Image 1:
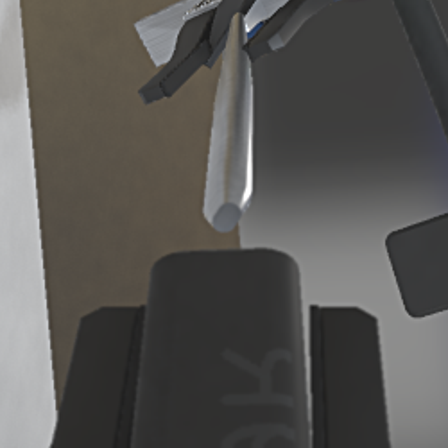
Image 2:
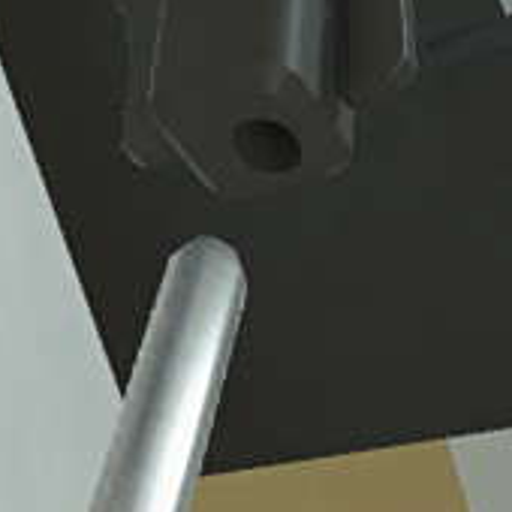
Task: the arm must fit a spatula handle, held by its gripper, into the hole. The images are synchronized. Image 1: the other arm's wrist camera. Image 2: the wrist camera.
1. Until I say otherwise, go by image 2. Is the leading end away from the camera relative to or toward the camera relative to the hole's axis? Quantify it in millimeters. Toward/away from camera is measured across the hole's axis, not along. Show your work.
Image 2: leading end at (214, 252), hole at (266, 146)
Image 1: leading end at (226, 217), hole at (242, 289)
Let g be the gap along the axis, d the offset away from image 2's camera, and s the offset to the right in image 2
s ≈ -4.8 mm
In image 2 it looks 11.8 mm out along the axis: 0.78 g + 0.63 d + 0.01 s = 11.8
In image 1 it looks -2.4 mm across the axis (right is positive): -0.52 d + 0.85 s = -2.4
Solving: g = 17.8 mm, d = -3.2 mm
=> Toward, 3.2 mm
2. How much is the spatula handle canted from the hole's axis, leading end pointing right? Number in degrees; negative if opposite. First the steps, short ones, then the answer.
Leading end at (214, 252)
30 mm back along its center line: (153, 461)
If it were straight, that would be at (190, 508)
The difference has a component of 39.1 px left
At about 10.61 px/mm, that's 39.1 / 10.61 = 3.7 mm
Its tail end leans asin(3.7 / 30) = 7° that way, so its leading end points right
=> 7
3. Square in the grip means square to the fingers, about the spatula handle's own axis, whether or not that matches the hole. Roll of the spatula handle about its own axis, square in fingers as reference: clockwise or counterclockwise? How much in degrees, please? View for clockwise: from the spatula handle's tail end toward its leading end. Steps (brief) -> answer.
Across its leading end, its midline runs from (193, 240) to (235, 265)
Square in the fingers, that would run from (190, 248) to (238, 257)
So it's rolled about 28° clockwise
=> Clockwise, 28°
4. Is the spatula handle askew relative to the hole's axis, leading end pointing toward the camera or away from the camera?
Away
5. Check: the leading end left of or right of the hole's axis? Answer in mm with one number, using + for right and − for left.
-4.8
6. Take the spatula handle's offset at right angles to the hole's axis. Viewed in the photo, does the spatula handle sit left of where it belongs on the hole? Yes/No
Yes
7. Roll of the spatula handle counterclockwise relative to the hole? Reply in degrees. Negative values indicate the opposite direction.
33
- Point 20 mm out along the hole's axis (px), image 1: (242, 181)
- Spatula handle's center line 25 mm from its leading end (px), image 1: (231, 141)
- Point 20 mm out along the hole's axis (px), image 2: (256, 289)
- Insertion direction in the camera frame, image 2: [0.14, -0.78, 0.62]
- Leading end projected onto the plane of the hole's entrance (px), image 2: (226, 125)
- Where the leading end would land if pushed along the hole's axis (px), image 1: (224, 316)
